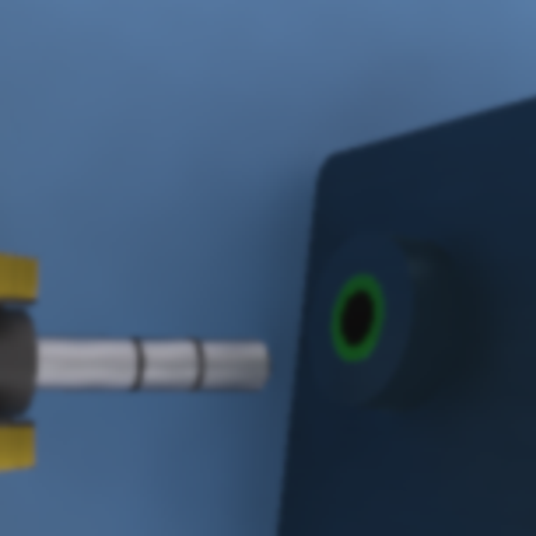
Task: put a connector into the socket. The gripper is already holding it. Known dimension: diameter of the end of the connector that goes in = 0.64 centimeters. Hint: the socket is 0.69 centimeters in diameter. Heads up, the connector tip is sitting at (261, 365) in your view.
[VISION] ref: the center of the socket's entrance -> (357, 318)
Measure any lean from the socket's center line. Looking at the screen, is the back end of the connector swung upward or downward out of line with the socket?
downward
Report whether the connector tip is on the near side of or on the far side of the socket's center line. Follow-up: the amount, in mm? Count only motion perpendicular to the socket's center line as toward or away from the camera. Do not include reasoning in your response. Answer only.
7.4 mm to the far side
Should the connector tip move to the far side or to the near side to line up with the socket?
Near side
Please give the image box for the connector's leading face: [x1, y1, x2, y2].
[252, 347, 271, 384]
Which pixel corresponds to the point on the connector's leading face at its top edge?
(262, 347)
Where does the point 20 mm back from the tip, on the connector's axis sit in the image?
(104, 363)
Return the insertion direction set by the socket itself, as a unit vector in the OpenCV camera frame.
[0.94, 0.14, 0.33]
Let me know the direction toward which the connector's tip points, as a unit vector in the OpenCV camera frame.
[0.94, 0.02, 0.33]
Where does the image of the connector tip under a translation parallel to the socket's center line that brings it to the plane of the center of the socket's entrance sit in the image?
(312, 373)
